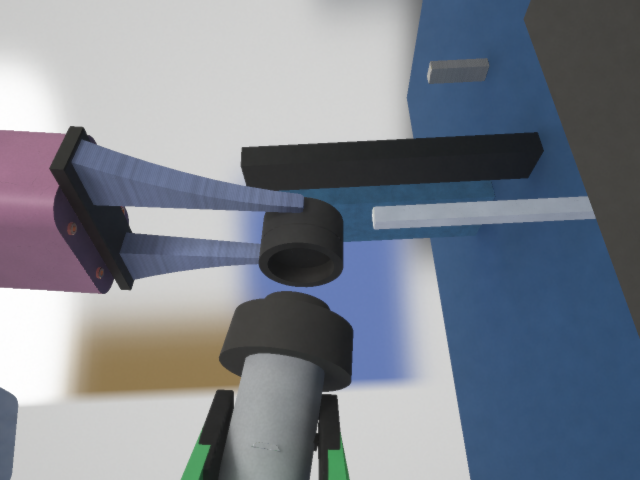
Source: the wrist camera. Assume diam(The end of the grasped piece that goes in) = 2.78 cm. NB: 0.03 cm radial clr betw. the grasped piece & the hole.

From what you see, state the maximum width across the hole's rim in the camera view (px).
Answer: 67 px
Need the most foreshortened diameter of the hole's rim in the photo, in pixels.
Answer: 35 px
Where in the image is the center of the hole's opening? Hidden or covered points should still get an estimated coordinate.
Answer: (300, 266)
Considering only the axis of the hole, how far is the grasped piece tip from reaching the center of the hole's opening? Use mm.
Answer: 20.6 mm
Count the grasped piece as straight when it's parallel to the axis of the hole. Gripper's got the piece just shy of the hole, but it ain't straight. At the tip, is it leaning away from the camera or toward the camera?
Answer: Toward
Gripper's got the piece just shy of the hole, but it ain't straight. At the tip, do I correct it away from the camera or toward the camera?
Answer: Away
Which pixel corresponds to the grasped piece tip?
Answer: (297, 306)
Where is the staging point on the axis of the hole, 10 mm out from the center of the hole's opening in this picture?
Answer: (299, 287)
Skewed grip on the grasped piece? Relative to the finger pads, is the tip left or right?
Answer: Right
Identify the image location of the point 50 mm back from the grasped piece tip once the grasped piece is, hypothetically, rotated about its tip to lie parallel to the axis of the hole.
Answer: (289, 440)
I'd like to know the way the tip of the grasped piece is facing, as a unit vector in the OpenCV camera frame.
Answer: [0.15, -0.83, 0.54]
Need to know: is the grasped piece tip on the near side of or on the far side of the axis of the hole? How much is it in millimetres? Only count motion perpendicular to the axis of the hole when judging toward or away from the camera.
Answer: Near side, 3.2 mm
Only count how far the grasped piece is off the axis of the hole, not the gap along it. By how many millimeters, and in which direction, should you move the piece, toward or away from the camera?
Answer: 3.2 mm away from the camera
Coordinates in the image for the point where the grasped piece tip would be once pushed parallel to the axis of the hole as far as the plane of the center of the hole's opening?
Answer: (299, 262)
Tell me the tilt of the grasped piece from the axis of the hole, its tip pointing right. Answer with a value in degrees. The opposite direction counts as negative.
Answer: +7
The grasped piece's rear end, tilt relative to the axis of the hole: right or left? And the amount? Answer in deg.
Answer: Left, 7°
